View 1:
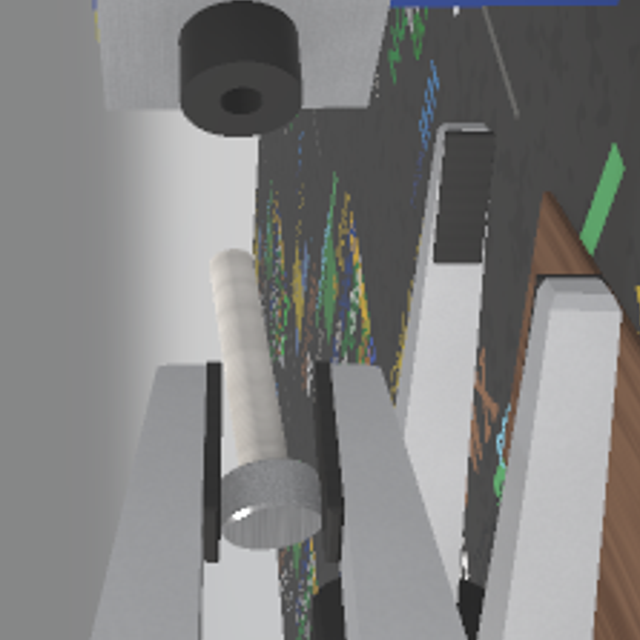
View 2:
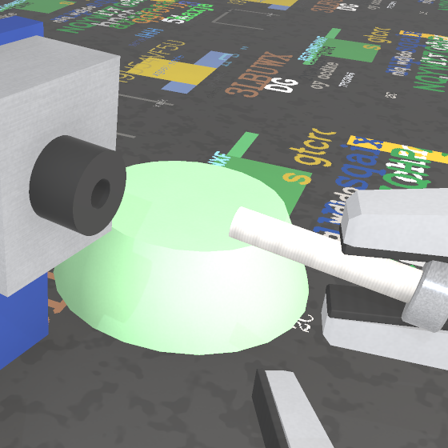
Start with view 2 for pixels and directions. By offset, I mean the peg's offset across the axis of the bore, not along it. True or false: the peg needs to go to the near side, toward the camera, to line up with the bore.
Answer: True

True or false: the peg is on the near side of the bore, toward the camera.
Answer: False

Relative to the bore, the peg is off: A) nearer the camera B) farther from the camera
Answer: B

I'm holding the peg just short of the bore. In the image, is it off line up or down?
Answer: up

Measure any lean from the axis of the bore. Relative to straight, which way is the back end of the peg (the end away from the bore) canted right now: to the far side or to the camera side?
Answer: Far side
